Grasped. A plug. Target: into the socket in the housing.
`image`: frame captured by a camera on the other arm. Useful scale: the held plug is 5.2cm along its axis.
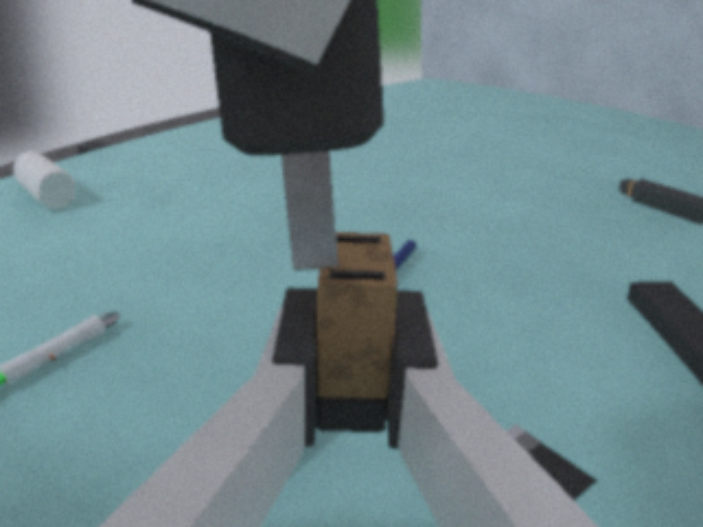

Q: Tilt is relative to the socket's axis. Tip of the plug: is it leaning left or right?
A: Right.
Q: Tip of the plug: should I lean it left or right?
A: Left.
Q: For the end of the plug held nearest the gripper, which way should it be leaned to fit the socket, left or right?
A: right
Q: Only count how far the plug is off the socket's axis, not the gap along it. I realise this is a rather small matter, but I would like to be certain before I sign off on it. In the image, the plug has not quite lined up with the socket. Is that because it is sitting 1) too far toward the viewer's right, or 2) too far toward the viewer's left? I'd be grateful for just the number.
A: 2
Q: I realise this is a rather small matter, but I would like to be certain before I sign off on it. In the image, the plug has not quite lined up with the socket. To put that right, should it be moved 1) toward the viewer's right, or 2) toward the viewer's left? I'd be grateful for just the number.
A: 1
